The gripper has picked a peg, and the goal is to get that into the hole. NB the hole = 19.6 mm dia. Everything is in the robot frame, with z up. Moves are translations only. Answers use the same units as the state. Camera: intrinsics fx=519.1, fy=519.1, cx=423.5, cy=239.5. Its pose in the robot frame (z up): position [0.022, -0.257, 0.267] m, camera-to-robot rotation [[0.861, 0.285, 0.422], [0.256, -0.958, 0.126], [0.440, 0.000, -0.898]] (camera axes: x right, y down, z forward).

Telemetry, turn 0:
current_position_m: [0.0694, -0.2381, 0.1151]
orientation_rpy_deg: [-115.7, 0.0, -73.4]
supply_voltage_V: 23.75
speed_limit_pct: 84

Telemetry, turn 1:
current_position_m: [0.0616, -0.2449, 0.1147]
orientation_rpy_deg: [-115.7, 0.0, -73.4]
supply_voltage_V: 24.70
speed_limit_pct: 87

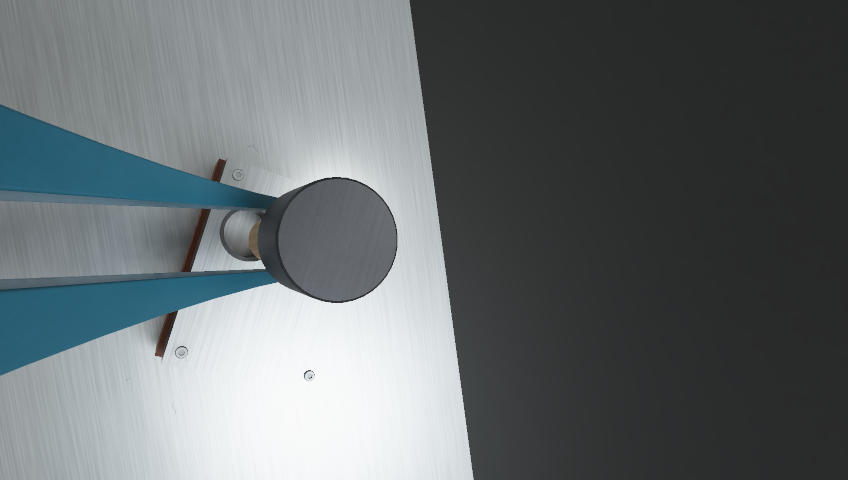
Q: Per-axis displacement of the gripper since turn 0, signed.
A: [-0.0078, -0.0068, -0.0004]
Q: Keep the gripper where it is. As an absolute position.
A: [0.0616, -0.2449, 0.1147]
